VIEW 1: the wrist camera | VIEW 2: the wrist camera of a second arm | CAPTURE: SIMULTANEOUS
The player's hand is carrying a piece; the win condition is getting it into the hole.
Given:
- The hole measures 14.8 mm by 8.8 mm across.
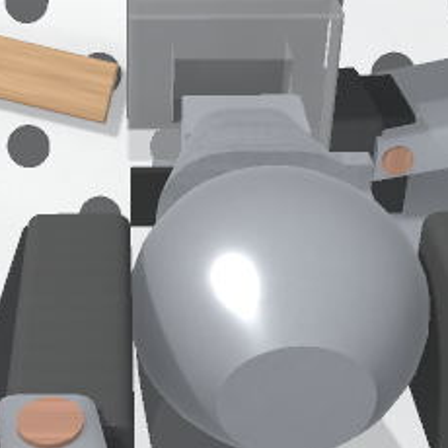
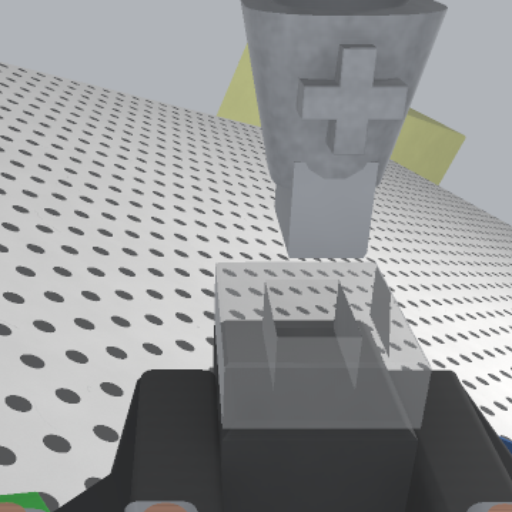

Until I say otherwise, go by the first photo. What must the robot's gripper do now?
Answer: It's lined up and straight, so push it straight in.
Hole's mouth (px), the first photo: (232, 91)
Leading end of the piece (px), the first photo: (238, 123)
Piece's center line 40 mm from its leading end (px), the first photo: (282, 336)
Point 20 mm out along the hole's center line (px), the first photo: (248, 172)
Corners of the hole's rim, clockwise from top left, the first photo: (174, 59), (293, 59), (288, 122), (172, 123)
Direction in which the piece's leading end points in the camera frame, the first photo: [0.00, -0.53, 0.85]
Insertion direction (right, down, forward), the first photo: [0.00, -0.53, 0.85]
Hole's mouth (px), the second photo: (310, 306)
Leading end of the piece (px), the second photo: (316, 234)
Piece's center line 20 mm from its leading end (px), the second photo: (335, 31)
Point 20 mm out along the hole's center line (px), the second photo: (327, 123)
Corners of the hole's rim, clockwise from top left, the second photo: (265, 279), (338, 279), (362, 337), (277, 337)
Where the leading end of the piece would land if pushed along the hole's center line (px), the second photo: (310, 306)
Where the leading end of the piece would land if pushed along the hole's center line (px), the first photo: (232, 91)
